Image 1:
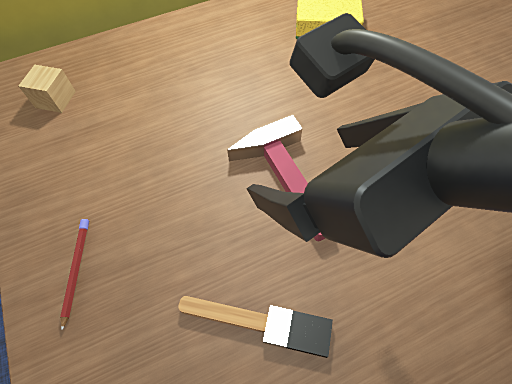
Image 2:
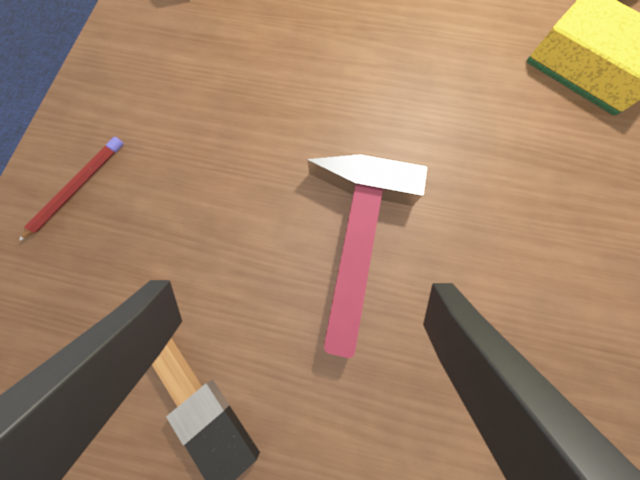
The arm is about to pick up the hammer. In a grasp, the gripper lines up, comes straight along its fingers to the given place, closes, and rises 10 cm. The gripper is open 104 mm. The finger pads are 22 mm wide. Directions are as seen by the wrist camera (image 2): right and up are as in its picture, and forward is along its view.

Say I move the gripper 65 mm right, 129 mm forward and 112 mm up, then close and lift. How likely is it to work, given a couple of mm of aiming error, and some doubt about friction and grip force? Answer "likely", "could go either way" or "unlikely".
unlikely

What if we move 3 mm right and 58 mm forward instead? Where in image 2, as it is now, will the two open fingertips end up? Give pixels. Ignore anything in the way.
(230, 280) and (394, 282)

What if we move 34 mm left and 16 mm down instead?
(96, 339) and (345, 343)

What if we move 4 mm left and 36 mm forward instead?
(204, 286) and (392, 288)

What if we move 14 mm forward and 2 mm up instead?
(193, 291) and (414, 293)
